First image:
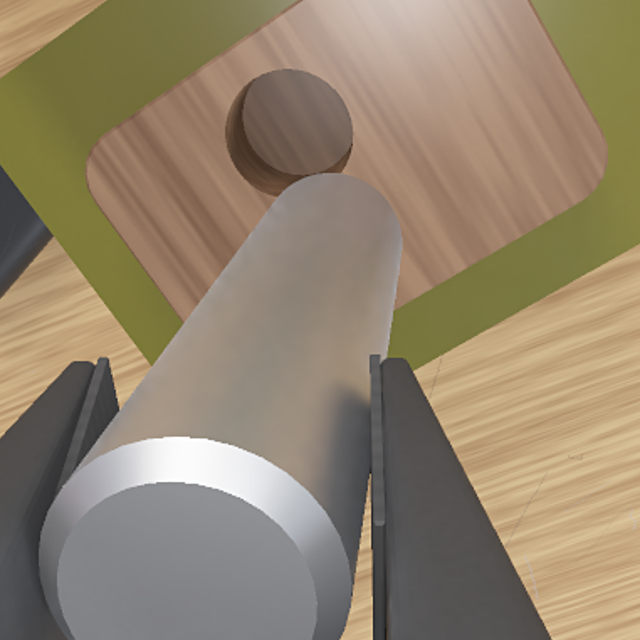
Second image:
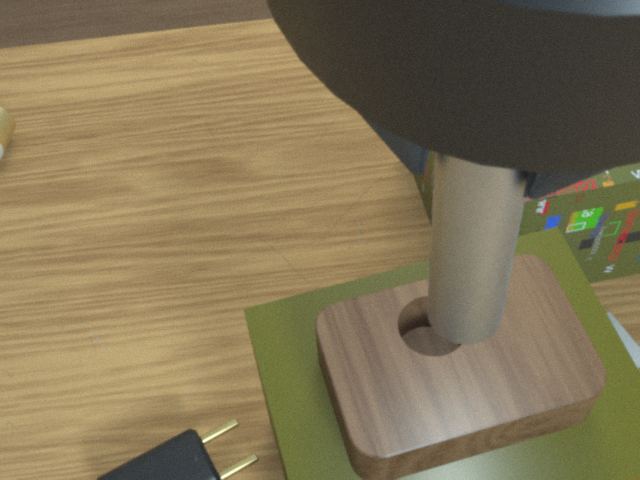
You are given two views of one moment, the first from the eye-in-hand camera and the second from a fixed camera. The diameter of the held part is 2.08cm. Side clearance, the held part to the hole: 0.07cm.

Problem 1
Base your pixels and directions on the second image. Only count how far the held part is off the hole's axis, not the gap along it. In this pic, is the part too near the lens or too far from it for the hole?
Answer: Too near
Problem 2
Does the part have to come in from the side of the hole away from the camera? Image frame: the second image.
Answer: No
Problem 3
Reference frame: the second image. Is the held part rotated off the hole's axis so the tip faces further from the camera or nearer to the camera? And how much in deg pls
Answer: nearer, 1°
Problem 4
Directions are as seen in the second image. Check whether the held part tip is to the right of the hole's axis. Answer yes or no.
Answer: yes
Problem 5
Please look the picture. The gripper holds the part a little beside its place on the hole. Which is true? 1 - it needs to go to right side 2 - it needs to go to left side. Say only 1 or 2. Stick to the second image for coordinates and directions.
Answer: 2
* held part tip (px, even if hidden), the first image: [333, 239]
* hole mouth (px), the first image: [289, 135]
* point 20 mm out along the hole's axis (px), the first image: [275, 156]
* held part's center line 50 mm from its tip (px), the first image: [283, 360]
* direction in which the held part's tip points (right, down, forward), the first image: [0.10, -0.35, 0.93]
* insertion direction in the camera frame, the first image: [0.06, -0.36, 0.93]
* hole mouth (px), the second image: [432, 325]
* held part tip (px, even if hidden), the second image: [464, 315]
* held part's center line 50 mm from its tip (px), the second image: [477, 204]
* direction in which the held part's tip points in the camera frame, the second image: [0.08, 0.59, 0.80]
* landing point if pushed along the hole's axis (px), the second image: [454, 361]
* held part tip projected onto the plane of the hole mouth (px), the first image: [343, 197]
